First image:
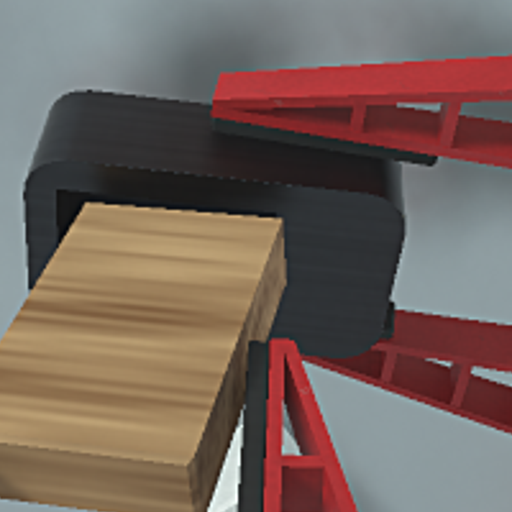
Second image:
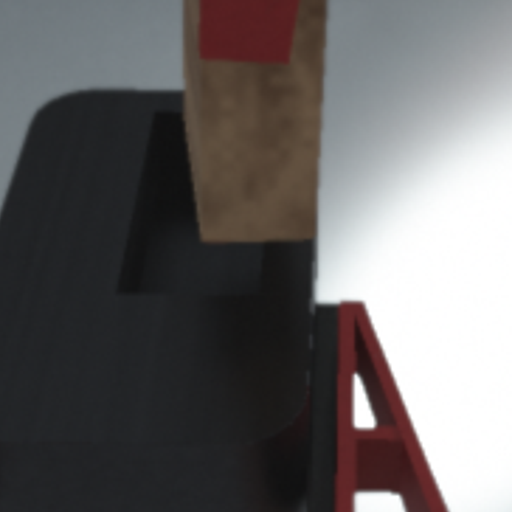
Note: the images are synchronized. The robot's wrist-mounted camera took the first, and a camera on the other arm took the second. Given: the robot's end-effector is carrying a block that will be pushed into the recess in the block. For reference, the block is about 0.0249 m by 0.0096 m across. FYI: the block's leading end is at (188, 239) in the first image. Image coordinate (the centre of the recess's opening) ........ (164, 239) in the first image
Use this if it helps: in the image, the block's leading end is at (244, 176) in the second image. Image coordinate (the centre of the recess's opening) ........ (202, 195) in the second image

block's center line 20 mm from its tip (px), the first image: (139, 343)
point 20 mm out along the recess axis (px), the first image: (146, 347)
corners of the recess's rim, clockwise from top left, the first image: (55, 188), (276, 213), (266, 285), (58, 263)
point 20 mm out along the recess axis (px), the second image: (187, 14)
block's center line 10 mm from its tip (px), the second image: (245, 75)
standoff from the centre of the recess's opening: 5.0 mm
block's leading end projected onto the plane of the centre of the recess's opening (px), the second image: (246, 218)
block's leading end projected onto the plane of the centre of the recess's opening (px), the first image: (191, 215)
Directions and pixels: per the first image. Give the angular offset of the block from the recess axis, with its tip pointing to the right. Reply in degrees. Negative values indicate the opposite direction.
11
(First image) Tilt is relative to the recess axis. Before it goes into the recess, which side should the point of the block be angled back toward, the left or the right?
It should be angled back toward the left.
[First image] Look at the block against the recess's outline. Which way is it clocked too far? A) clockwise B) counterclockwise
B
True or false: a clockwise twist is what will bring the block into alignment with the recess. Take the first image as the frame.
True
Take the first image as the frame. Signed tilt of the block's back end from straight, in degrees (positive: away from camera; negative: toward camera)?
-2°
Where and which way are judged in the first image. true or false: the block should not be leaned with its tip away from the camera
true
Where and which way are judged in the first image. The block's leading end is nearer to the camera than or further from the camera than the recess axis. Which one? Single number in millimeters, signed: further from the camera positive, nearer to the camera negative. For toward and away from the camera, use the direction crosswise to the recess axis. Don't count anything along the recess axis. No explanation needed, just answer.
-4.8
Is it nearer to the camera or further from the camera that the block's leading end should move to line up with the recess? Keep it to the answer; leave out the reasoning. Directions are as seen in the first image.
further
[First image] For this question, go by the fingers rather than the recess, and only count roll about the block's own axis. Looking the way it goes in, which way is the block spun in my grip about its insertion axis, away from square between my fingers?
Counterclockwise
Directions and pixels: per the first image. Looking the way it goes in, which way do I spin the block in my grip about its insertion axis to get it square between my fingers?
Clockwise
